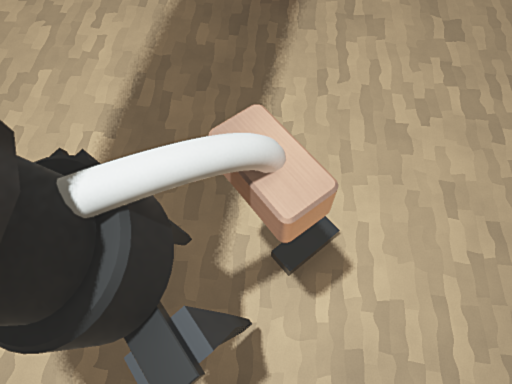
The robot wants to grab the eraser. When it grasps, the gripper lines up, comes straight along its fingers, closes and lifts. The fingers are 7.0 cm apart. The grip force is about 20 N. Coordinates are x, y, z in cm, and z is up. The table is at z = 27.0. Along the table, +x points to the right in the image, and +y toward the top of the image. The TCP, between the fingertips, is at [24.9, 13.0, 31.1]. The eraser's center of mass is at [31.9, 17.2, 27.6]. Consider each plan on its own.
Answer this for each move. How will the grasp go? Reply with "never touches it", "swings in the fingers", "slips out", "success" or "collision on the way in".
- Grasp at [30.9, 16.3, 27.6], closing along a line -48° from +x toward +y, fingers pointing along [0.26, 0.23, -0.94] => success
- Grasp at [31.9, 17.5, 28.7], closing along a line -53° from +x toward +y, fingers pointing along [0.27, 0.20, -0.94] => never touches it
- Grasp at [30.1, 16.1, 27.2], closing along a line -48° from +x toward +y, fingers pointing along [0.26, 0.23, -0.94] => success
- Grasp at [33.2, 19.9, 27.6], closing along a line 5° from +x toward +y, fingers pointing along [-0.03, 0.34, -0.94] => slips out
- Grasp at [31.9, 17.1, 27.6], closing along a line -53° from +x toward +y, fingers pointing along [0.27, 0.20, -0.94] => success
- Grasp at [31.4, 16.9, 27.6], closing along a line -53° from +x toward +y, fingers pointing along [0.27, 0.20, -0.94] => success
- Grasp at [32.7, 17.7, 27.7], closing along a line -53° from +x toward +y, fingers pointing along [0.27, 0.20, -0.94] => success
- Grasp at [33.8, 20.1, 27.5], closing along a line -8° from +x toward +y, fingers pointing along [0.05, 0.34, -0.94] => slips out
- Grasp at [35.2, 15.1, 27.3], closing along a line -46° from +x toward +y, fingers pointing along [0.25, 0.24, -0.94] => collision on the way in
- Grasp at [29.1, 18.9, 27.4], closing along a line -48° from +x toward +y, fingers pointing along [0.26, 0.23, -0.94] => collision on the way in
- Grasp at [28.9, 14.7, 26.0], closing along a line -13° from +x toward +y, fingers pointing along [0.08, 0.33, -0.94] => collision on the way in
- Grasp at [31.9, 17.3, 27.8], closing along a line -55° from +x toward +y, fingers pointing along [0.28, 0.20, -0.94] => success
